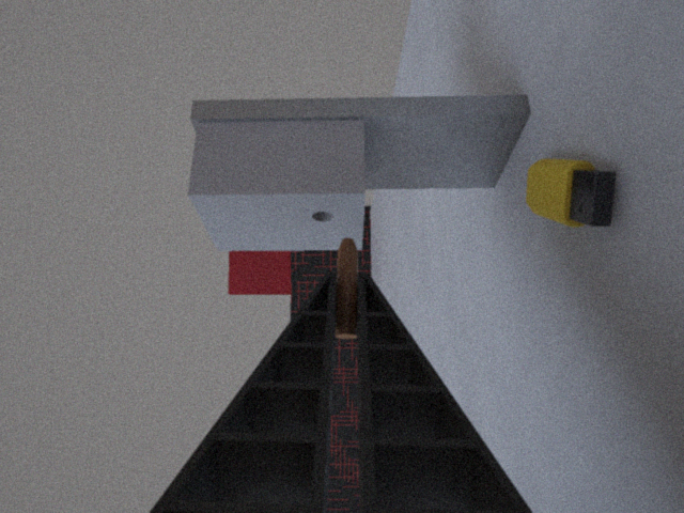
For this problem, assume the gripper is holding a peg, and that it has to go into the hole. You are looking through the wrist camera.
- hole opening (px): (322, 216)
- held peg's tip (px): (347, 240)
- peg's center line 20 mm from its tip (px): (346, 297)
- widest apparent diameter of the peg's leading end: 12 px
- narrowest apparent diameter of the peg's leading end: 5 px
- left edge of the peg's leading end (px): (342, 240)
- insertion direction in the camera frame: [0.01, -0.92, 0.40]
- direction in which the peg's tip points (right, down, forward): [0.03, -0.93, 0.36]
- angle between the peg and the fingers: 43 degrees
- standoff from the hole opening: 7.7 mm
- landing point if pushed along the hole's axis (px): (347, 219)
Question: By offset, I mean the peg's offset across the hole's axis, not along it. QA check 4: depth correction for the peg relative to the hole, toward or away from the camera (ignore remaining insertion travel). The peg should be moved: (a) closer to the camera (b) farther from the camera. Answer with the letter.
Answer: a
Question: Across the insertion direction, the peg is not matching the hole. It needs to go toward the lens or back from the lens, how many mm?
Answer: Toward the lens, 2.1 mm.
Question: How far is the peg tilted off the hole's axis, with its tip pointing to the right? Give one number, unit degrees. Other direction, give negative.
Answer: 1
